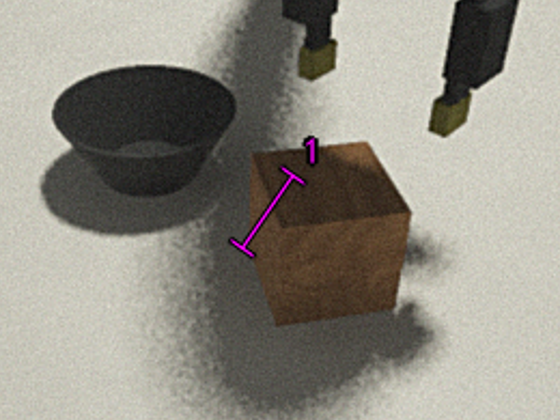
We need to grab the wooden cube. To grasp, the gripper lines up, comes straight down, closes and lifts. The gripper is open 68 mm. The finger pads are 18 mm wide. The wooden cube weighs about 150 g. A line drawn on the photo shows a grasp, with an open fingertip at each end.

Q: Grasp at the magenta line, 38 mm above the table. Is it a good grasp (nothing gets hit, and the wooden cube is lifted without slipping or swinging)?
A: No.
